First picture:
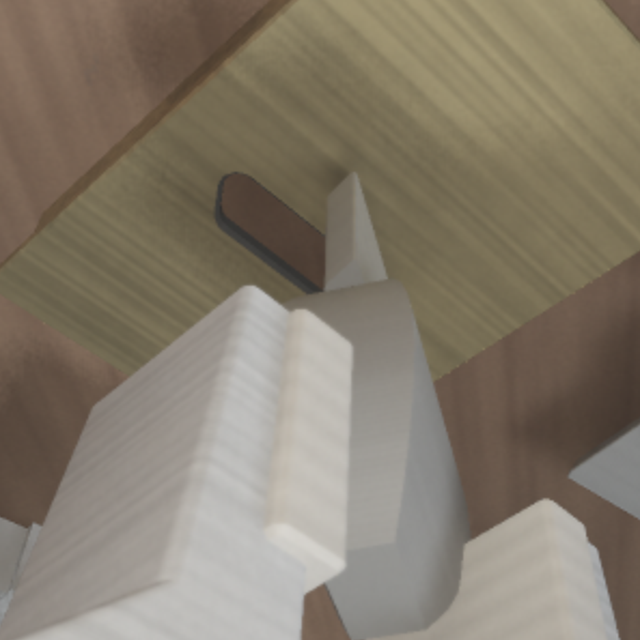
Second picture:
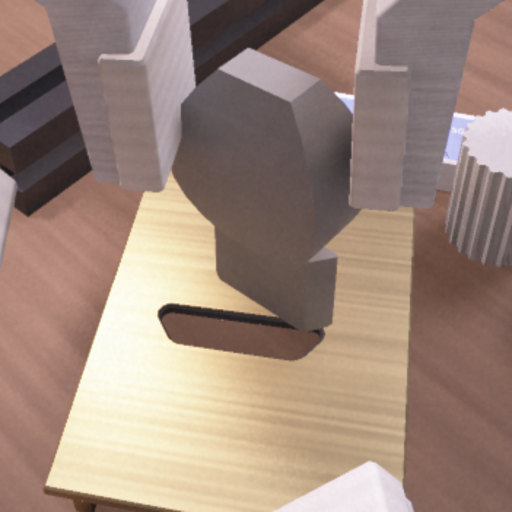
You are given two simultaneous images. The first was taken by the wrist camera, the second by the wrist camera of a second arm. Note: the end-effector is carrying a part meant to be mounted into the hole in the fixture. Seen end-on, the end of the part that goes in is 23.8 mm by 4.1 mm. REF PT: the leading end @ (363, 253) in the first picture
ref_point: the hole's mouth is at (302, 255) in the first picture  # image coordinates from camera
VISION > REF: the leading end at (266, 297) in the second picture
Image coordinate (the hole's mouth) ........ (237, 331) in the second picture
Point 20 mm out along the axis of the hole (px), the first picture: (289, 376)
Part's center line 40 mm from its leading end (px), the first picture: (370, 536)
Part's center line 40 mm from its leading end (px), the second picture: (268, 107)
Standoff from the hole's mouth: 1.7 mm
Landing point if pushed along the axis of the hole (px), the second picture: (266, 304)
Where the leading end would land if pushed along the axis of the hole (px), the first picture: (363, 244)

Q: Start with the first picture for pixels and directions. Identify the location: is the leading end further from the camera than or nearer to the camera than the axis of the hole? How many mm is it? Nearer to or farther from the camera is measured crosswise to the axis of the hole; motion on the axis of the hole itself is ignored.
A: Nearer, 2.3 mm

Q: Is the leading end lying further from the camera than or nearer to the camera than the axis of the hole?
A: Nearer

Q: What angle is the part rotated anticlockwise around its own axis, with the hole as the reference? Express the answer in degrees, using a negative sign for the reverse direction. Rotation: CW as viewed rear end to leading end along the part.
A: -30

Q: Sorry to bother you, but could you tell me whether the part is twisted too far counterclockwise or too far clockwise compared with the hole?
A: Clockwise

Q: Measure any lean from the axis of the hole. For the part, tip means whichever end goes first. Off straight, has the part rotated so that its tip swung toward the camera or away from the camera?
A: Away from the camera

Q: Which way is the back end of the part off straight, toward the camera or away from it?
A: Toward the camera, by 2°.

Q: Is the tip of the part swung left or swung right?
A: It's swung left.

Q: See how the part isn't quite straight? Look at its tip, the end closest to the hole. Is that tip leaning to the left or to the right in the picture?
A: Left
